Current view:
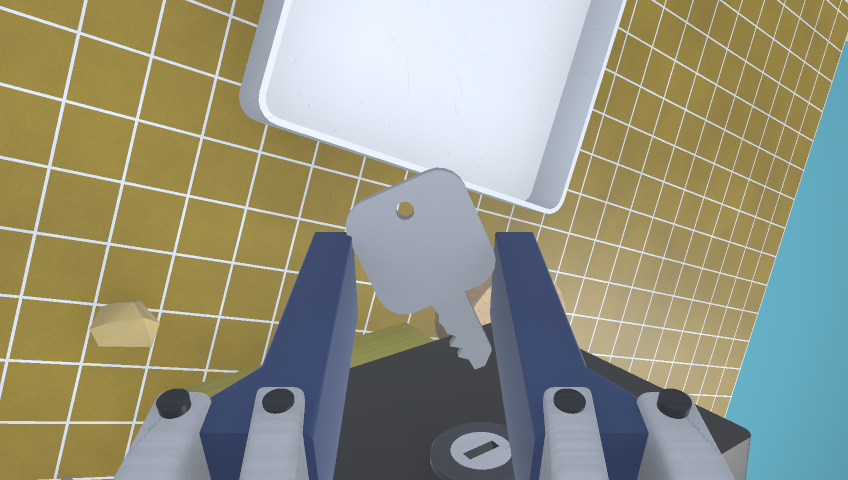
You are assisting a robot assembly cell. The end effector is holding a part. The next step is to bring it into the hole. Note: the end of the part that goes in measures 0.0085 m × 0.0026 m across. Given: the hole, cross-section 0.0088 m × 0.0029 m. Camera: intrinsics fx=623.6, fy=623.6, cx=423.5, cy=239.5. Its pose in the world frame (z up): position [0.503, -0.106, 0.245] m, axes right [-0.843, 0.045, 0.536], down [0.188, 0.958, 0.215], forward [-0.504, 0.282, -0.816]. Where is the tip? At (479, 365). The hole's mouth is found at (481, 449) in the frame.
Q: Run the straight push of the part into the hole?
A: No. Tilt the part's tail end 22 degrees right, pivoting on its tip. Roll it 33 degrees counterclockwise, as seen from its tail end. Move the part 5 mm towards the camera. Then guide it straight in.

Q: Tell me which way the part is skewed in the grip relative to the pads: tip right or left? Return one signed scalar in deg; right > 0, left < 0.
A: 25

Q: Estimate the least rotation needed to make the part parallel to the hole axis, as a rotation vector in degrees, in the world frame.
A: [-12, 0, -18]

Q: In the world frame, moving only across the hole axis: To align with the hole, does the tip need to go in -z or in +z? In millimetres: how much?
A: +z, 4 mm

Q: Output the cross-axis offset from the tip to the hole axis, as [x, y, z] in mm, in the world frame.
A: [3.1, 0.0, 4.2]

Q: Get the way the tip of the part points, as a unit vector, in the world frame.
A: [-0.31, 0.93, 0.21]
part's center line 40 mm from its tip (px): (407, 214)
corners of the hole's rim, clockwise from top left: (462, 453), (492, 440), (499, 446), (470, 459)
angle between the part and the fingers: 103 degrees
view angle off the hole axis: 55 degrees
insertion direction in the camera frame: [0.04, 0.96, 0.28]
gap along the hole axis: 19 mm
